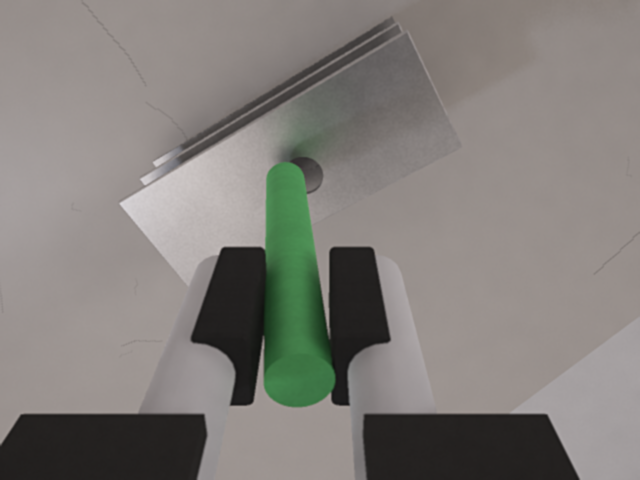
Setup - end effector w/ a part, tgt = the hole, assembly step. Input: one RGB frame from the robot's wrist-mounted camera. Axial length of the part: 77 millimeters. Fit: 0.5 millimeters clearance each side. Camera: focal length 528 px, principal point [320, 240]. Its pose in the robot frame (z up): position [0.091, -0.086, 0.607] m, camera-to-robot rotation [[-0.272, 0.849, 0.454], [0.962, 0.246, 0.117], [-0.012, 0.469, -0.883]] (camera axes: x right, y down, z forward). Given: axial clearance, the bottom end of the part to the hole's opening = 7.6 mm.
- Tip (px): [285, 180]
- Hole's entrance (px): [303, 176]
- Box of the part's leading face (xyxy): [266, 162, 304, 197]
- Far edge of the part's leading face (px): [282, 197]
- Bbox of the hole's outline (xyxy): [283, 156, 323, 194]
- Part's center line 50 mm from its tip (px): [292, 280]
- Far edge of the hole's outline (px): [300, 194]
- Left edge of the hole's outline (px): [283, 172]
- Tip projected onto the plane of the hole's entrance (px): [287, 170]

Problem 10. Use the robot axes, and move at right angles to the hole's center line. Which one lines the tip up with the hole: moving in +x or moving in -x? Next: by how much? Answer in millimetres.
0 mm

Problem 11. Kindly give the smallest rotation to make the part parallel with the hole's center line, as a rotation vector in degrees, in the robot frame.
[6, 1, 0]

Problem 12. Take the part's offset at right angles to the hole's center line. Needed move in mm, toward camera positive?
-1 mm

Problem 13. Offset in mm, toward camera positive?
1 mm

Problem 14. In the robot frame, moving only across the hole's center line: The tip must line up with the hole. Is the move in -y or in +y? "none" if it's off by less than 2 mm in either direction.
+y

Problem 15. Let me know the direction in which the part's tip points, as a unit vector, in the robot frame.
[0.01, -0.10, -1.00]

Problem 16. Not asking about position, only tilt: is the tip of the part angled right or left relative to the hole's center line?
Left

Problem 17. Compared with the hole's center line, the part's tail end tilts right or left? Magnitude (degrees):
Right, 6 deg
